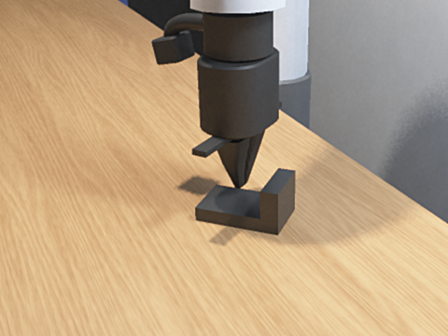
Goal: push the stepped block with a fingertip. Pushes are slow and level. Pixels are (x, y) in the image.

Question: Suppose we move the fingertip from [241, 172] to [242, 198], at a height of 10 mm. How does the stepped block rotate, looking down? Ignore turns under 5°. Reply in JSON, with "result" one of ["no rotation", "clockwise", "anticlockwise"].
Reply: {"result": "anticlockwise"}

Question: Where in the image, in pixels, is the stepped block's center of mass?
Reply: [255, 204]

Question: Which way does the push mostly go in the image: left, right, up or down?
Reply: down
